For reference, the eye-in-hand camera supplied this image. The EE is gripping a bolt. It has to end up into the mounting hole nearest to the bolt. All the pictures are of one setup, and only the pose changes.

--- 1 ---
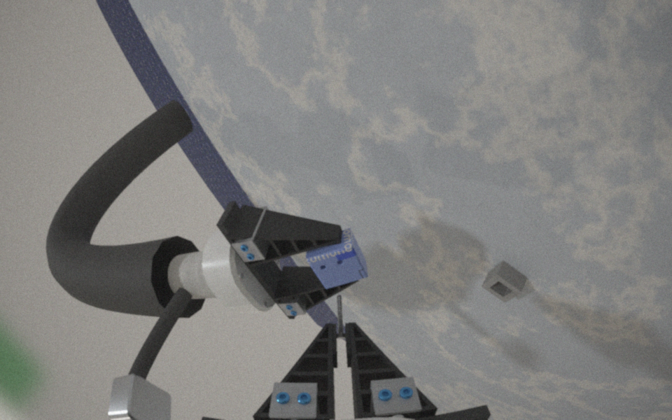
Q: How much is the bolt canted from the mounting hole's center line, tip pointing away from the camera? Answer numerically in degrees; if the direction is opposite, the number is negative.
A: -16

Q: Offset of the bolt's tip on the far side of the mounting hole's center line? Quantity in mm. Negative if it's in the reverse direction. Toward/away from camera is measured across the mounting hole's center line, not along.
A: 0.2

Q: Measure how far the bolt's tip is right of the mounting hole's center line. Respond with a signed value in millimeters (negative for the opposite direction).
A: -1.8

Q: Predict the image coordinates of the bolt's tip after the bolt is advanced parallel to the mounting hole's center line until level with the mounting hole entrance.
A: [337, 262]

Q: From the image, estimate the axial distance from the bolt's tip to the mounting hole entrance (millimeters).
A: 26.5 mm

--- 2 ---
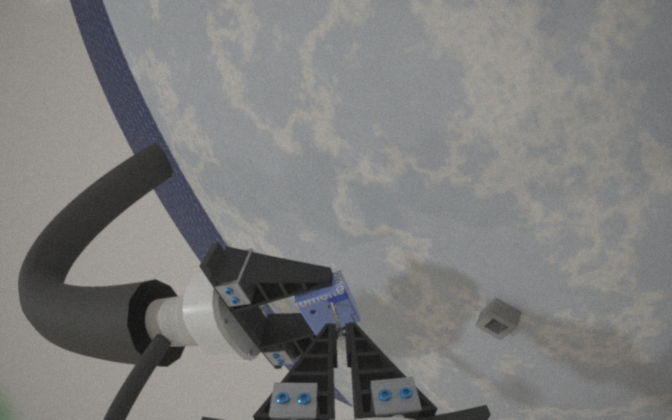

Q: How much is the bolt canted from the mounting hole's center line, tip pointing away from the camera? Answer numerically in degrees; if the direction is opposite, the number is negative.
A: -7

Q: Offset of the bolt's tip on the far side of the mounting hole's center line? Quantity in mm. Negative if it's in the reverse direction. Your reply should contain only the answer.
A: -2.8

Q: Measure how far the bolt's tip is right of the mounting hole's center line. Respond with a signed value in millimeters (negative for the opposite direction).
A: 0.4

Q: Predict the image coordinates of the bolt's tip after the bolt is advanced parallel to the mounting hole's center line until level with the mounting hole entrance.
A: [331, 303]

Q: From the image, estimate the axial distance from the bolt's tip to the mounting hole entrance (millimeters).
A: 0.4 mm

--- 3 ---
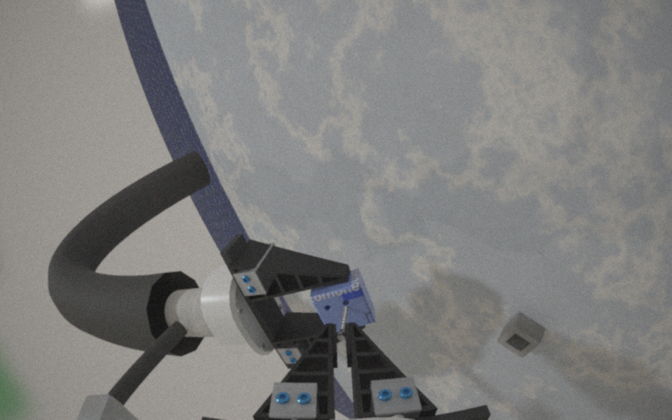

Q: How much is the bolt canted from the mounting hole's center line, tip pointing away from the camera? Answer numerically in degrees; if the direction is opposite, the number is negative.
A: 0

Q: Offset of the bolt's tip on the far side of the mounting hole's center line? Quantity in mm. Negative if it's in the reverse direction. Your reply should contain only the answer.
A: 3.6

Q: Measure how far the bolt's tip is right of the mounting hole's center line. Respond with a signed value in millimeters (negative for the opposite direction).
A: 0.1

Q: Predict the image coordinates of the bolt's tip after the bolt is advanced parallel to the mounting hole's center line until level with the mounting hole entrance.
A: [346, 307]

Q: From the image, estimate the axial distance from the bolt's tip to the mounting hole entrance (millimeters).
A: 0.3 mm

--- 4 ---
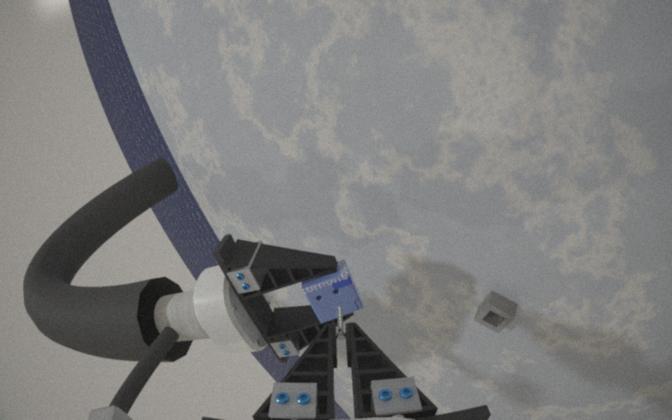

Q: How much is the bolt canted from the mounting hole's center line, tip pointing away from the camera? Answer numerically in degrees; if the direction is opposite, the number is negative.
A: 1

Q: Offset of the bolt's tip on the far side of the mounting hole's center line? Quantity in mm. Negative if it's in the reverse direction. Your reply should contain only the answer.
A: 1.6

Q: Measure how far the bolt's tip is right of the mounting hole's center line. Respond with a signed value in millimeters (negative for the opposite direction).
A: 0.1

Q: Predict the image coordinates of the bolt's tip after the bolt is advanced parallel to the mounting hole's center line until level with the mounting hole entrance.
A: [336, 293]

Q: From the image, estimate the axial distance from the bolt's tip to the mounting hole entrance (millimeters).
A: 14.6 mm

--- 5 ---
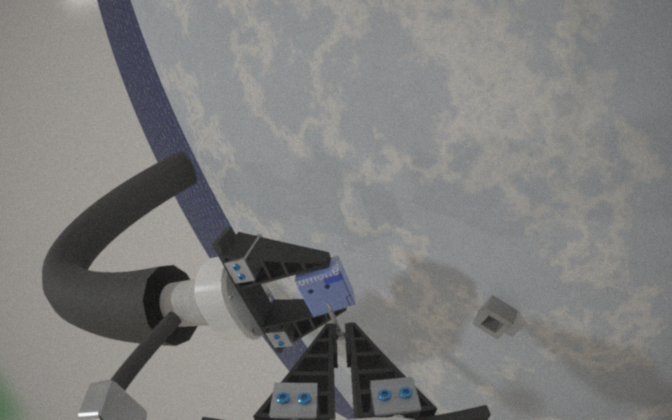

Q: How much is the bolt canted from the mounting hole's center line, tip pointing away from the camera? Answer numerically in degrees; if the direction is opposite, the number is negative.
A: -8

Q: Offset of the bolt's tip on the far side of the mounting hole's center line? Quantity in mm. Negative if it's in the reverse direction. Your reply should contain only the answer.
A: -2.0

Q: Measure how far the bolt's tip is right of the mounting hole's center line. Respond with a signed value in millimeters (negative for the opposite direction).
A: 0.2

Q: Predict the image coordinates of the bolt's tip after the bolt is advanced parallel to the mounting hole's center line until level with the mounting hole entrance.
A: [328, 284]

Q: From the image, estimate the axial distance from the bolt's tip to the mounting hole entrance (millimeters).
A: 21.2 mm
